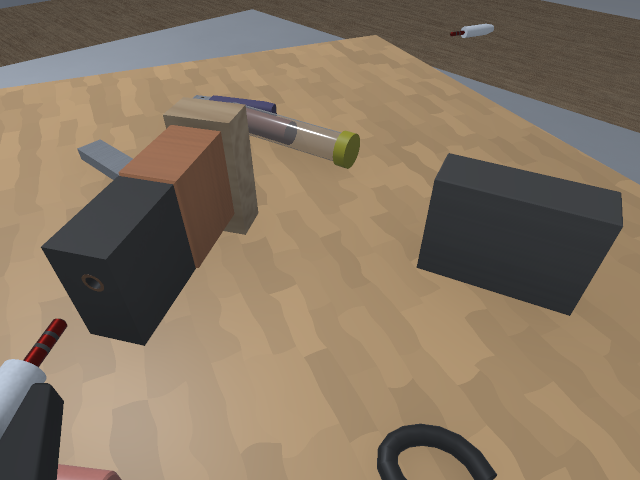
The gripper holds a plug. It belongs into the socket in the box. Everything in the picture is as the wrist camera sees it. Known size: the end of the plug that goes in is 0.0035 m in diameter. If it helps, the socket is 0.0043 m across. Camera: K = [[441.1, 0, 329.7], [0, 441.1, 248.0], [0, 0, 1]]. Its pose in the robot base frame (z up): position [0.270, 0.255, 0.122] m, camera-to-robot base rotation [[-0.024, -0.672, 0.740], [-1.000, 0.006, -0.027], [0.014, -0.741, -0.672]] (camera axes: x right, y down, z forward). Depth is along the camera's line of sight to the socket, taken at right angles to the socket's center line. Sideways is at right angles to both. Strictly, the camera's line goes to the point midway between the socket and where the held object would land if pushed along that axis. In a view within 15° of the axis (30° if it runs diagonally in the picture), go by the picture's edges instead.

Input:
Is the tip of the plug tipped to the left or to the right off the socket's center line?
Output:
left
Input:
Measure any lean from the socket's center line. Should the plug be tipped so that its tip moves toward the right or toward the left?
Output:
Its tip should move toward the right.
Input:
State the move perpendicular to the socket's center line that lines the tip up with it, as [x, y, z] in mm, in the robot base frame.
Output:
[0.0, 0.0, 0.6]
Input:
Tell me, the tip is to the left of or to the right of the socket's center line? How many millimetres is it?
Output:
right, 0.4 mm
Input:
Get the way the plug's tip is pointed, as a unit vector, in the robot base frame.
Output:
[0.99, -0.12, -0.03]
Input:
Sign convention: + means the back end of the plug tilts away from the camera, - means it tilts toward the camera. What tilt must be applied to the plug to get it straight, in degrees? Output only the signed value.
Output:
+7
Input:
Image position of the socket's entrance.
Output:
(92, 283)
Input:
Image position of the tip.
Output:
(61, 321)
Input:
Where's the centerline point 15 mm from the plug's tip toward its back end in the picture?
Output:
(22, 375)
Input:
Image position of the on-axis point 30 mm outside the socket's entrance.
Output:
(4, 383)
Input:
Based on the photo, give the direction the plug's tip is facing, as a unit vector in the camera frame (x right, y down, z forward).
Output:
[0.10, -0.65, 0.76]
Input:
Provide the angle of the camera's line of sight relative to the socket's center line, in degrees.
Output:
61 degrees
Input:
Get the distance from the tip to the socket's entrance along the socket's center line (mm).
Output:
12.6 mm
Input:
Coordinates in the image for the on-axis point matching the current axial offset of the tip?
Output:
(60, 320)
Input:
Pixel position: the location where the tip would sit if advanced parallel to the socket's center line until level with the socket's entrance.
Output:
(93, 284)
